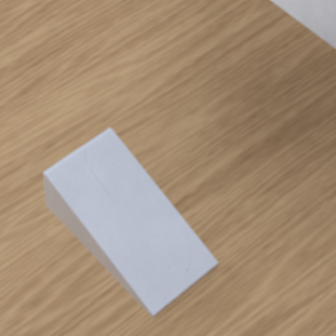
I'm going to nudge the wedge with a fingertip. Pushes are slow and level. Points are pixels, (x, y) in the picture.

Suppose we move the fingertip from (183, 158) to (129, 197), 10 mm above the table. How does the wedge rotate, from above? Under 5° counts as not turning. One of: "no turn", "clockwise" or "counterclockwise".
no turn
